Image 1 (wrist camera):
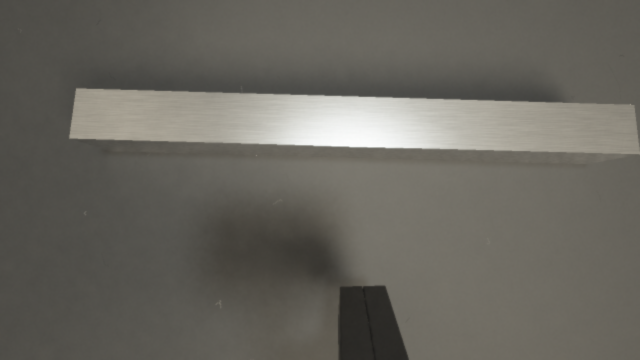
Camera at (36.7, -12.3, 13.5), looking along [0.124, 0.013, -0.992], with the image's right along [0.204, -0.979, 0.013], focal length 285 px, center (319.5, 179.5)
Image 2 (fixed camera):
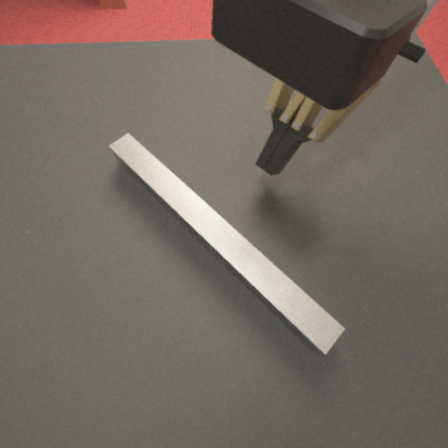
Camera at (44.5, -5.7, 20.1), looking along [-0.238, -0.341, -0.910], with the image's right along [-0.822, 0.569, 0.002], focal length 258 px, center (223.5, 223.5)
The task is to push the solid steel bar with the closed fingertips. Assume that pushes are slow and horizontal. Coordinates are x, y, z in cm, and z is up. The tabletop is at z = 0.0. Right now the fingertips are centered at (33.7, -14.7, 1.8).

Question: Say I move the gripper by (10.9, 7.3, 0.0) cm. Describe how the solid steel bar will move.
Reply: It slides, and turns clockwise by about 25° (seen from above).

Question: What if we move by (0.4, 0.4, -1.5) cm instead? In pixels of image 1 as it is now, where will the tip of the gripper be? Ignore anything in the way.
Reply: (348, 282)

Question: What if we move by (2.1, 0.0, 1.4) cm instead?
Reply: (377, 254)
